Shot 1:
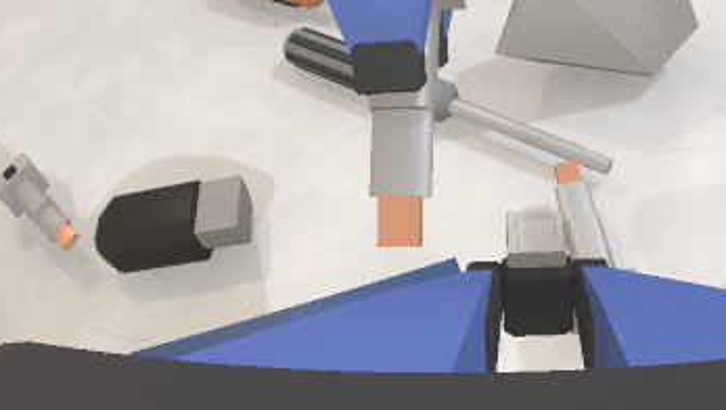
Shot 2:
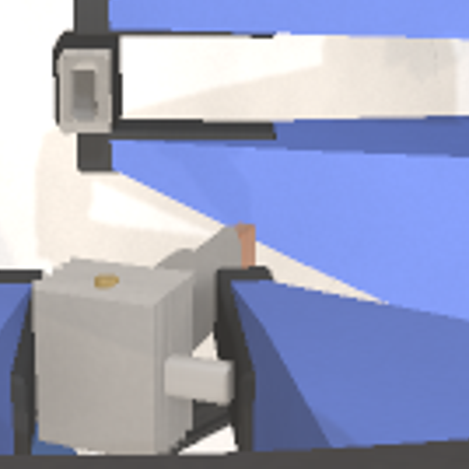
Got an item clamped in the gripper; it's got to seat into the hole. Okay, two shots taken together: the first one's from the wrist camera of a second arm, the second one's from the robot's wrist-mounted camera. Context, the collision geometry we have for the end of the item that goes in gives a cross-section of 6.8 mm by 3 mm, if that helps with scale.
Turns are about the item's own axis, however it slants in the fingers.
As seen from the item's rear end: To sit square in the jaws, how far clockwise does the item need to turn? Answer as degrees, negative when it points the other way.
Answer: 0

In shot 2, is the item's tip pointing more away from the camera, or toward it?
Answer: Away
